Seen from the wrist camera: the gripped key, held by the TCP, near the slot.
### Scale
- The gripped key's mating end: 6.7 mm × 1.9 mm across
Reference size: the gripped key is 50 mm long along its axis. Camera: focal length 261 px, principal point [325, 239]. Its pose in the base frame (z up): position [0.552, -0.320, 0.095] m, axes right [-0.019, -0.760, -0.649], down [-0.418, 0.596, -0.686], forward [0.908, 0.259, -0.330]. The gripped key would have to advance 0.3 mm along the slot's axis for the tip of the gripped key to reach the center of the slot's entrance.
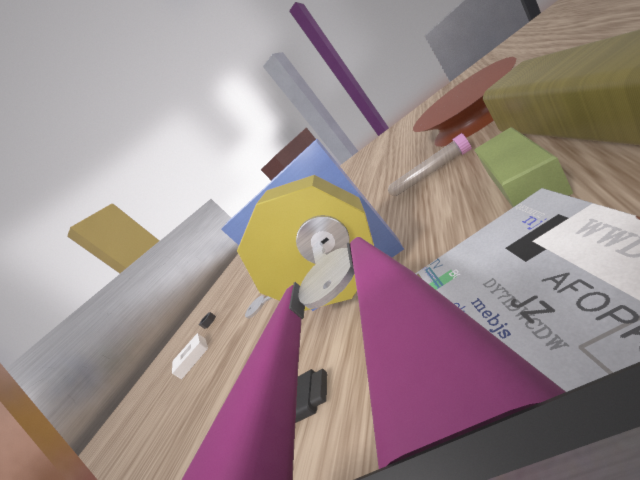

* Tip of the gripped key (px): [317, 243]
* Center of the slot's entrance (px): [322, 242]
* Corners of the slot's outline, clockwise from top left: [316, 244], [326, 236], [329, 239], [319, 247]
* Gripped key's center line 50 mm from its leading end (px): [331, 294]
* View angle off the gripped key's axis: 21°
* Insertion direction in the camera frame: [0.00, -0.43, 0.90]
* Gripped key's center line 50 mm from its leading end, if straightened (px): [314, 307]
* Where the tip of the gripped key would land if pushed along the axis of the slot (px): [317, 243]
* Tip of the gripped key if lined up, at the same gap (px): [322, 242]
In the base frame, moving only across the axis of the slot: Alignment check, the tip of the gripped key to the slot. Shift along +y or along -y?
-y
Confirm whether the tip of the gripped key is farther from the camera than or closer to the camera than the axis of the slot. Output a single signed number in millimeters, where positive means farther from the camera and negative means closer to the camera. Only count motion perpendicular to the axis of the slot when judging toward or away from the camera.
1
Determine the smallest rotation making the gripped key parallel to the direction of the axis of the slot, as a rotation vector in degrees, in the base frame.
[0, 0, -9]
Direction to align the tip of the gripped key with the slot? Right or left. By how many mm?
Right, 3 mm
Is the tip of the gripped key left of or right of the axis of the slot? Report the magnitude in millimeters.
Left, 3 mm
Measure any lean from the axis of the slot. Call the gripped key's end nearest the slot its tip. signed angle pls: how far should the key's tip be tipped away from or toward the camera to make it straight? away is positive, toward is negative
-6°
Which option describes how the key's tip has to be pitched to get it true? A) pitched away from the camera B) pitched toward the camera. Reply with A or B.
B
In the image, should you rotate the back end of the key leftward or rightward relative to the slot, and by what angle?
Leftward, 7°
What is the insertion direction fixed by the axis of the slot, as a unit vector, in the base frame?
[1.00, -0.03, 0.00]
